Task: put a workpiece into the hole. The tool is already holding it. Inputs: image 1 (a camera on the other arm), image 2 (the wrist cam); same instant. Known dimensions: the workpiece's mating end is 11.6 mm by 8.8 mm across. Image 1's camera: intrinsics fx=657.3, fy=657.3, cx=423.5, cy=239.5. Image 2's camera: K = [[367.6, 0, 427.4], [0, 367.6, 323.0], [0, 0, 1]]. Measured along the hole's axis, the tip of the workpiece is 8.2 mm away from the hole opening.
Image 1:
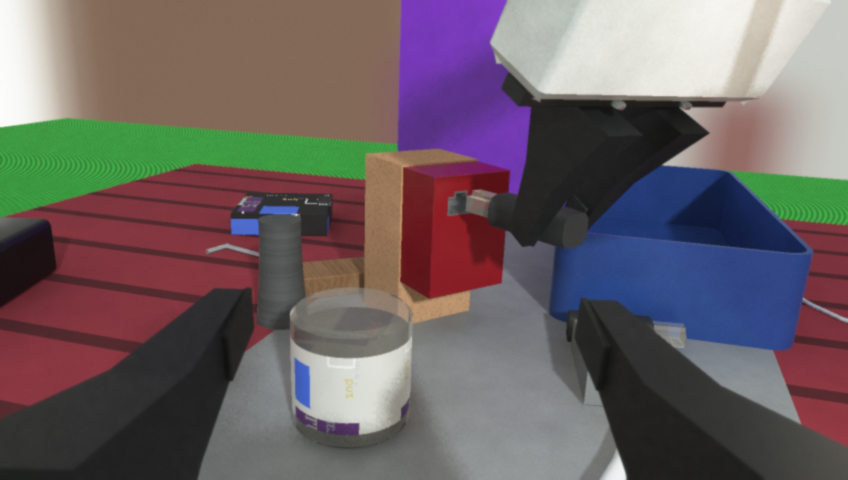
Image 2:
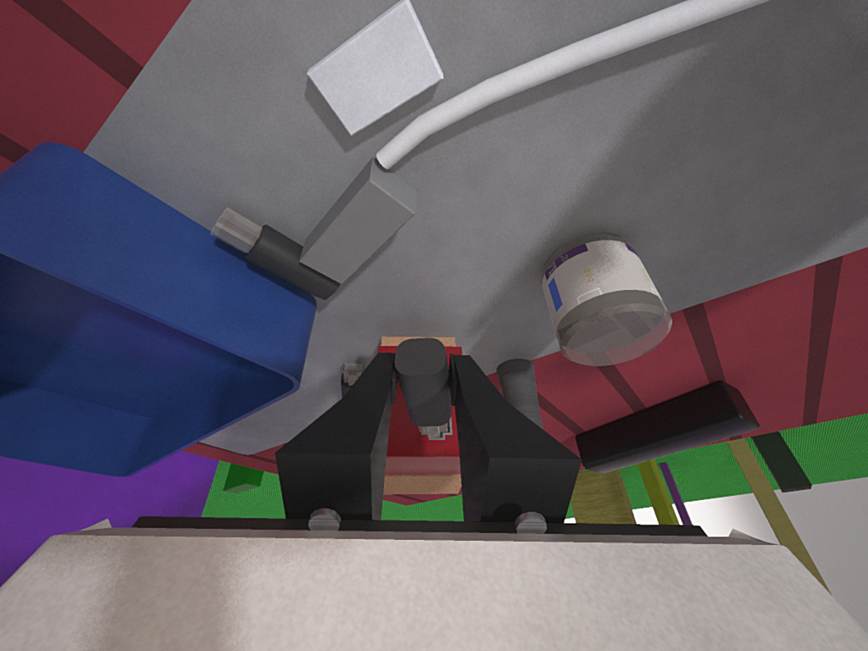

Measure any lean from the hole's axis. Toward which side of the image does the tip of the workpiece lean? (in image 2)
Right
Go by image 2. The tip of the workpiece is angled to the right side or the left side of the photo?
It is angled to the right side.
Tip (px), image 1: [475, 202]
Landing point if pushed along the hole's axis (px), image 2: [432, 432]
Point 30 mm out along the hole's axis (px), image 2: [441, 394]
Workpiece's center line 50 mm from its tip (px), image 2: [421, 362]
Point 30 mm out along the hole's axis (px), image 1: [503, 221]
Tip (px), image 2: [433, 424]
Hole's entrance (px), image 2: [436, 425]
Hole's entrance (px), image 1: [460, 205]
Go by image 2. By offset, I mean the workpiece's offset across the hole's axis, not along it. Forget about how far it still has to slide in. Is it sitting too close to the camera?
Yes
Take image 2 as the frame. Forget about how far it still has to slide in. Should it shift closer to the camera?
No
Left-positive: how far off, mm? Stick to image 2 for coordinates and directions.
1.3 mm
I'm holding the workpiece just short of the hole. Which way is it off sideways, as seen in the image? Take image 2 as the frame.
Left.
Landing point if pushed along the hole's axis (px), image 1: [463, 198]
